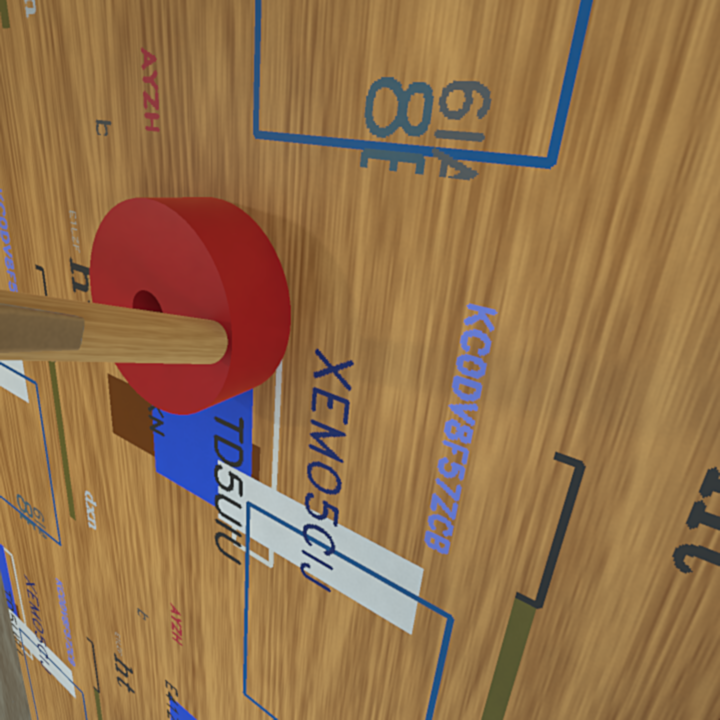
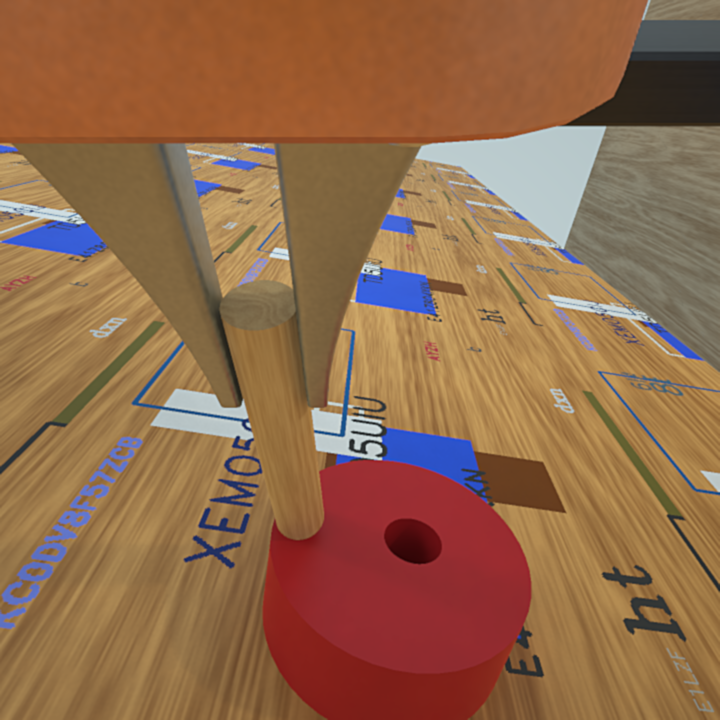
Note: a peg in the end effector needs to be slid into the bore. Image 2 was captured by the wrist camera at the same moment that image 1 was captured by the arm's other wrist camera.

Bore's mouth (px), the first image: (147, 314)
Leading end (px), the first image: (208, 342)
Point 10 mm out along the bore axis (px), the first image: (112, 322)
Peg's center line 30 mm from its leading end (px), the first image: (105, 333)
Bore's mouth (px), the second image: (413, 540)
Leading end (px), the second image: (300, 516)
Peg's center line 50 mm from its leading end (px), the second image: (269, 357)
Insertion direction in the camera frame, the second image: [-0.17, 0.88, 0.45]
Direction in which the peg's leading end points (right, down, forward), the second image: [0.00, 0.69, 0.72]
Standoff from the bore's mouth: 2.0 mm
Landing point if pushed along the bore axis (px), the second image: (299, 523)
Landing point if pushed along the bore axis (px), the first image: (215, 340)

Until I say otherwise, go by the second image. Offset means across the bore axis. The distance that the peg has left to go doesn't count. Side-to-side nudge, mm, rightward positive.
25.4 mm

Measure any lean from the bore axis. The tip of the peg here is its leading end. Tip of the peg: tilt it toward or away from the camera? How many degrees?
Toward, 20°

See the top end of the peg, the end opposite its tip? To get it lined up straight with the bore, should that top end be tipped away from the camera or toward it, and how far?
Away from the camera, 20 degrees.

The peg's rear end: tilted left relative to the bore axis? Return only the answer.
Yes

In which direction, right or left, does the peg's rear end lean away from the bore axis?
Left
